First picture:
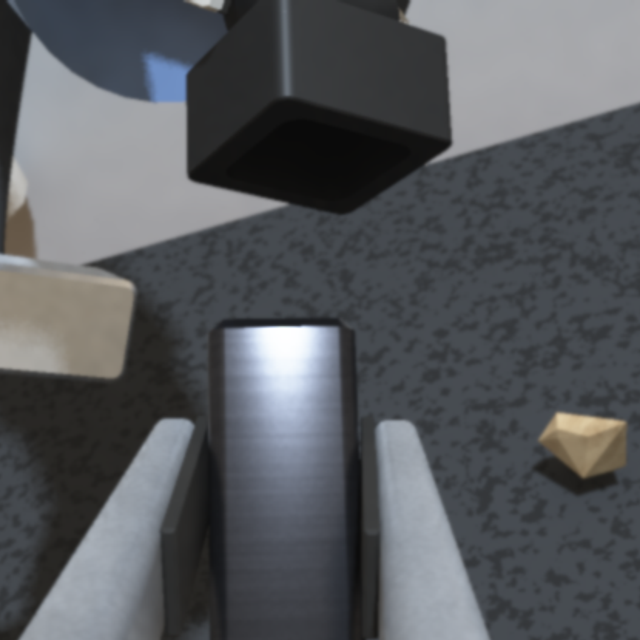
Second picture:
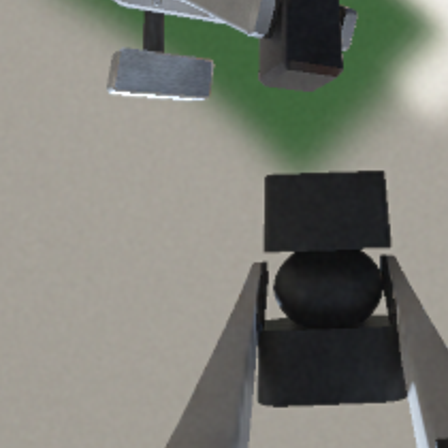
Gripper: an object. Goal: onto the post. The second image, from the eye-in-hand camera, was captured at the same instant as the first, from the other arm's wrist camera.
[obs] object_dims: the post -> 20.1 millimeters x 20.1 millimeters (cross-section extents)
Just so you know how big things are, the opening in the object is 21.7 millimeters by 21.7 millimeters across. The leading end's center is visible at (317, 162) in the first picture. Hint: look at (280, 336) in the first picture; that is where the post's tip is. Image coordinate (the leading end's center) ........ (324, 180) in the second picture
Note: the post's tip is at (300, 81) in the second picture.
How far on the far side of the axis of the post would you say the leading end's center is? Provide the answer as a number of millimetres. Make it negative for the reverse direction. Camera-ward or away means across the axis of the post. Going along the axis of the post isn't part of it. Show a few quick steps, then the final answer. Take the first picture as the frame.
The first picture: leading end at (317, 162), post at (280, 336)
The second picture: leading end at (324, 180), post at (300, 81)
Let g be the gap along the axis, d the offset away from the first picture's camera, and s the offset to the right in the first picture
s ≈ 5.9 mm
In the first picture it looks 25.4 mm out along the axis: 0.95 g - 0.31 d + 0.01 s = 25.4
In the second picture it looks 6.0 mm across the axis (right is positive): 0.49 d + 0.87 s = 6.0
Solving: g = 27.3 mm, d = 1.8 mm
Answer: 1.8
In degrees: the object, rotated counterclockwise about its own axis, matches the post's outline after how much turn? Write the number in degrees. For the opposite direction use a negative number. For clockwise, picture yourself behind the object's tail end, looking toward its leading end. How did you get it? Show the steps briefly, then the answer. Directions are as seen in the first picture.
Across its leading end, its midline runs from (228, 140) to (399, 183)
Matched to the post, that would run from (216, 164) to (417, 161)
So it's rolled about 30° counterclockwise
Answer: -30
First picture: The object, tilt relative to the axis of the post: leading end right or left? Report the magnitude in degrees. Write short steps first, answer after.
Leading end at (317, 162)
20 mm back along its center line: (312, 40)
If it were straight, that would be at (313, 40)
The difference has a component of 0.8 px left
At about 6.61 px/mm, that's 0.8 / 6.61 = 0.1 mm
Its tail end leans asin(0.1 / 20) = 0° that way
Answer: 0 deg
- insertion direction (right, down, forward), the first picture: [0.03, 0.97, -0.22]
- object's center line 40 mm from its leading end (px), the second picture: (331, 363)
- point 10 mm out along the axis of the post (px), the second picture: (301, 115)
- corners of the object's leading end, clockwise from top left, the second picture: (263, 174), (385, 169), (374, 184), (274, 188)
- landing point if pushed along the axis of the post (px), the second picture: (320, 82)
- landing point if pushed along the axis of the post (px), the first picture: (322, 339)
